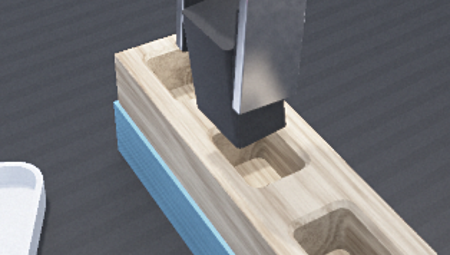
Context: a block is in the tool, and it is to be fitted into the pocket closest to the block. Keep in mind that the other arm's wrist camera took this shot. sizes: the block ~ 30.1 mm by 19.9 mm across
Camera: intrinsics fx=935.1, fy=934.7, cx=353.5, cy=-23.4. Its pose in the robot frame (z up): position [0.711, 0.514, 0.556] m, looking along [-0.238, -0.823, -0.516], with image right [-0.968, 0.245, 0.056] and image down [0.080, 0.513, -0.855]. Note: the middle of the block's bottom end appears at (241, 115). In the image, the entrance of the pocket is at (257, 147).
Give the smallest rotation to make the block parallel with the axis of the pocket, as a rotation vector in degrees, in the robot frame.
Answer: [-1, -5, 0]

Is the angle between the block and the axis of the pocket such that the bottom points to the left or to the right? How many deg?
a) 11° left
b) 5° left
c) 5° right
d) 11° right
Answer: c

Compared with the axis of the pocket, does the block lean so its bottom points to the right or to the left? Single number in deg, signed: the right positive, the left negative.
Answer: 5

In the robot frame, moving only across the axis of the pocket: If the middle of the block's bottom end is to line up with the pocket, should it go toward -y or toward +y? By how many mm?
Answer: -y, 4.9 mm

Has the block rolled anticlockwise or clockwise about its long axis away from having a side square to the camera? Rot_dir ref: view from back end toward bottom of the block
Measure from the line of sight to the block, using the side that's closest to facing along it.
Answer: Anticlockwise

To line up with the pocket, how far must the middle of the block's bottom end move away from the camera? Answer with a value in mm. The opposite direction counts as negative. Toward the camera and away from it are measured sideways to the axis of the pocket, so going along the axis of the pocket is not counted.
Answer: 5.9

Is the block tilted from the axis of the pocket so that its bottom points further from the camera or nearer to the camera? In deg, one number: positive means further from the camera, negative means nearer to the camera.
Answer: 0

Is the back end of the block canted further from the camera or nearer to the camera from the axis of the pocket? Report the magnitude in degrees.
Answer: 0°

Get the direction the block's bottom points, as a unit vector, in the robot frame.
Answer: [-0.09, 0.01, -1.00]
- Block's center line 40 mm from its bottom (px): (228, 20)
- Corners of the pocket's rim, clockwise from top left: (208, 132), (261, 111), (309, 162), (253, 186)
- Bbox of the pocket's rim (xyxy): [208, 111, 309, 186]
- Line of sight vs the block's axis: 51°
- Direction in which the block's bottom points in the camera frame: [0.04, 0.85, 0.52]
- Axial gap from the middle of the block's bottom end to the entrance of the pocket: 20.1 mm
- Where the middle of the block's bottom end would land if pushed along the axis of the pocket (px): (241, 158)
